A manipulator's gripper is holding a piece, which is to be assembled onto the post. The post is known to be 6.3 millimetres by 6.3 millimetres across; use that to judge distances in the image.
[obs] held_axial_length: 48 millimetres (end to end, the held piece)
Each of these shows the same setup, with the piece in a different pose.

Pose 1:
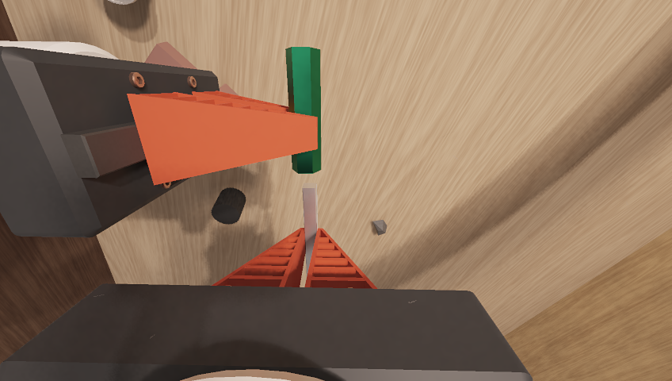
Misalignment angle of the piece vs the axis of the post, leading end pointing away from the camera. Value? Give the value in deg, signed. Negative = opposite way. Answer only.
-2

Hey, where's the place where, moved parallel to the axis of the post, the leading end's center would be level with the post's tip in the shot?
(307, 185)

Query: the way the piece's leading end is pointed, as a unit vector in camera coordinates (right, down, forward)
[-0.01, 0.92, 0.39]

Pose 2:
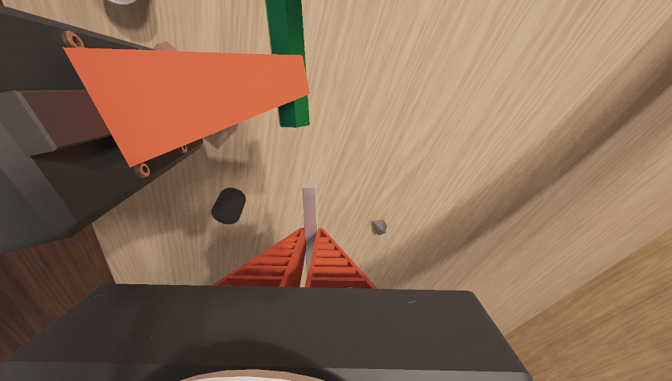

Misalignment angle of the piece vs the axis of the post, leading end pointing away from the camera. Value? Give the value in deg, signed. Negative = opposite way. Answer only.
0

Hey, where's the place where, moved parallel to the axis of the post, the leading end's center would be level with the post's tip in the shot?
(298, 189)

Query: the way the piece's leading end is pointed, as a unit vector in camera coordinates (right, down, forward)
[0.03, 0.91, 0.42]

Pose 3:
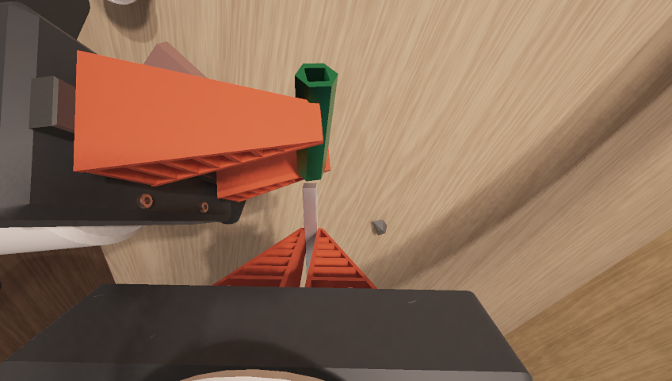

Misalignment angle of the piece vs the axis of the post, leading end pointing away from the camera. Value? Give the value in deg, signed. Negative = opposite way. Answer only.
33

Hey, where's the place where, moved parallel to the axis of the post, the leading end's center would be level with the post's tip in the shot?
(311, 184)

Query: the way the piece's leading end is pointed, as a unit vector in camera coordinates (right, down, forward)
[-0.11, 0.53, 0.84]
